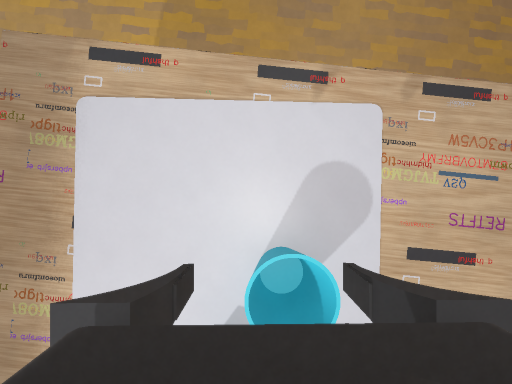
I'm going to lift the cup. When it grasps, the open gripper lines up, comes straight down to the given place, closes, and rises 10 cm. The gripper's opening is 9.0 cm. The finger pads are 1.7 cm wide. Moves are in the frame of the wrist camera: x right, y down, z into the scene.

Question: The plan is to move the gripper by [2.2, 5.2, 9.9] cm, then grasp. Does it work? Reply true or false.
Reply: true
